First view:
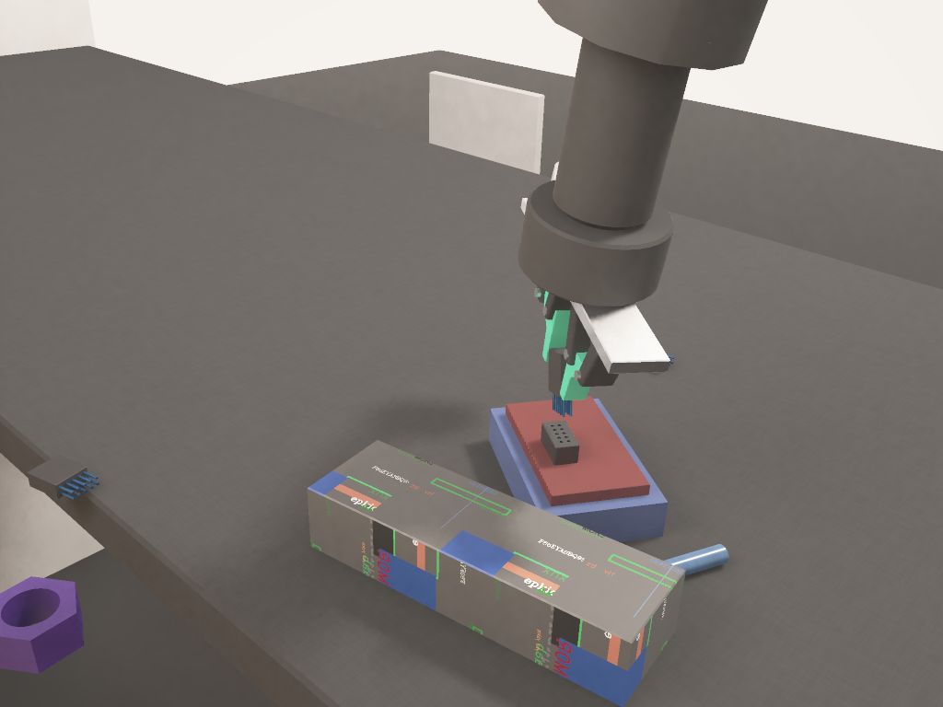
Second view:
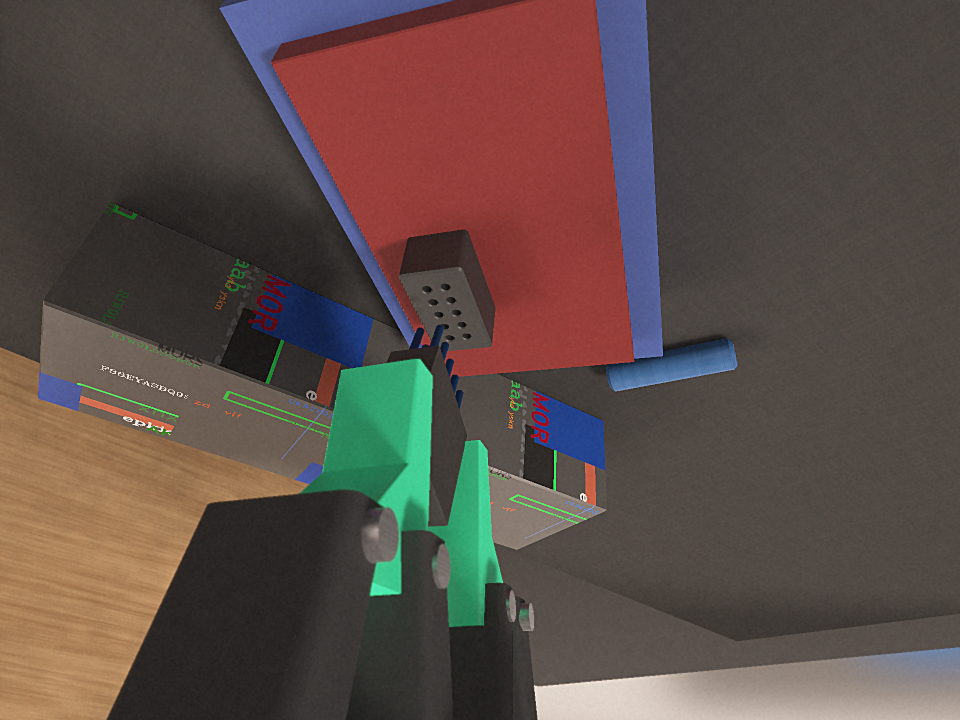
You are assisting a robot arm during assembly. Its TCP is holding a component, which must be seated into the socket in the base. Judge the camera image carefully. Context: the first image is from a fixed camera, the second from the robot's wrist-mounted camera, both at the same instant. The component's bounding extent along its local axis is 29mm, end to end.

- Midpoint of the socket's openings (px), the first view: (560, 433)
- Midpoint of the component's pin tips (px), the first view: (562, 412)
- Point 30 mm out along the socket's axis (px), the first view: (565, 377)
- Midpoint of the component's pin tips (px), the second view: (440, 362)
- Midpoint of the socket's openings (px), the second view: (447, 314)
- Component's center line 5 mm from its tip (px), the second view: (435, 379)
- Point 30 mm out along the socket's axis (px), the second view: (425, 457)
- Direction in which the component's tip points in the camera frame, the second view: [0.13, -0.57, 0.81]
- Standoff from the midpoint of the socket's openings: 11.2 mm
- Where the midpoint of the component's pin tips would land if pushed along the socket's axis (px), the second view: (448, 314)
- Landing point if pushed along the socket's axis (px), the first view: (560, 433)
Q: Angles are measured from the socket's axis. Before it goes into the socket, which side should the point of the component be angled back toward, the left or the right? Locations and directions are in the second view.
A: It should be angled back toward the left.
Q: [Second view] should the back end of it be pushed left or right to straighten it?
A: right
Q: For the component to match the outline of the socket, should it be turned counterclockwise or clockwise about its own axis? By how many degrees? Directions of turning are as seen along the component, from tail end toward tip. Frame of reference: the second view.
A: 0°
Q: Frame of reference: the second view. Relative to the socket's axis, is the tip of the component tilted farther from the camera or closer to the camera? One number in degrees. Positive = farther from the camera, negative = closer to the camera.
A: 18
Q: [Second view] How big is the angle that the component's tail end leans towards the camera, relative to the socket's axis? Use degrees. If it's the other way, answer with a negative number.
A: 18
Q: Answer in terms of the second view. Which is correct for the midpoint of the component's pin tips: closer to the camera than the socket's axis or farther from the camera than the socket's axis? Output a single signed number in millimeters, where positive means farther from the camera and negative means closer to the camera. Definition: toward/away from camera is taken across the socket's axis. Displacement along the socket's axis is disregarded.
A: 0.1
